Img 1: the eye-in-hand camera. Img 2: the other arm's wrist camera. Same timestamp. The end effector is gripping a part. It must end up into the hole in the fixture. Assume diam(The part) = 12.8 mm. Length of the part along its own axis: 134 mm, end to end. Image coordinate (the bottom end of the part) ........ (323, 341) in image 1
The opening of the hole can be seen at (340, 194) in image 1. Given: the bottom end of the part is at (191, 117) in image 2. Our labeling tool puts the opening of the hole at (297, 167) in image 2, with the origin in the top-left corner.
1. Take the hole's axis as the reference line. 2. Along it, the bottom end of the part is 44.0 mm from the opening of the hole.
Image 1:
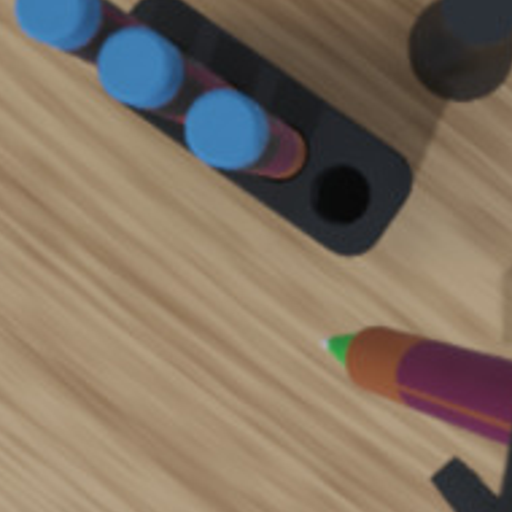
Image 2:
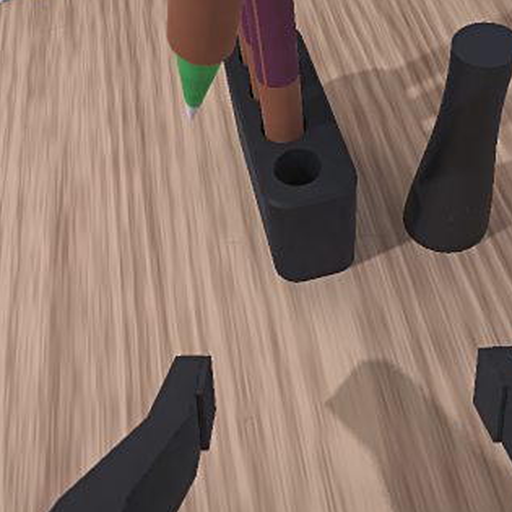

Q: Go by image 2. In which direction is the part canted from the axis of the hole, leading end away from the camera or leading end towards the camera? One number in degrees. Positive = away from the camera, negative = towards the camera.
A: 19

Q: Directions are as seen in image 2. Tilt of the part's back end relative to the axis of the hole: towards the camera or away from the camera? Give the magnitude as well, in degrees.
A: 19 degrees towards

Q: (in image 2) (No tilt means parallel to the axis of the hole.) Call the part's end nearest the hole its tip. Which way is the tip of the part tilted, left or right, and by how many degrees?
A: Left, 14 degrees

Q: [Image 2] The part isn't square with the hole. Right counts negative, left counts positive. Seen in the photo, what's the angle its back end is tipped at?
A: -14°

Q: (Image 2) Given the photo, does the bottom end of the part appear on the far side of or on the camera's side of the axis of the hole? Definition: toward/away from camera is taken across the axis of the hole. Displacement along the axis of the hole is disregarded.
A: Camera's side

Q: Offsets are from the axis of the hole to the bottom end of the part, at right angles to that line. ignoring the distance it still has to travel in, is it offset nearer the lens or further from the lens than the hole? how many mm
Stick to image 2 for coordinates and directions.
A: nearer the lens, 18.2 mm
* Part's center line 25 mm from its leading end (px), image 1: (367, 355)
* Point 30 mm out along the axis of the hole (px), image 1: (334, 194)
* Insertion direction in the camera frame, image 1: [-0.12, -0.04, 0.99]
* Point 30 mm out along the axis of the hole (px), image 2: (290, 91)
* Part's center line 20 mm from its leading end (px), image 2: (197, 66)
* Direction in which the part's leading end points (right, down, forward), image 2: [-0.20, 0.26, 0.95]
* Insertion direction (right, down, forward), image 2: [0.09, 0.51, 0.85]
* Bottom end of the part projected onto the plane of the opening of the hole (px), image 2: (223, 228)
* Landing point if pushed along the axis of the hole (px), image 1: (333, 320)
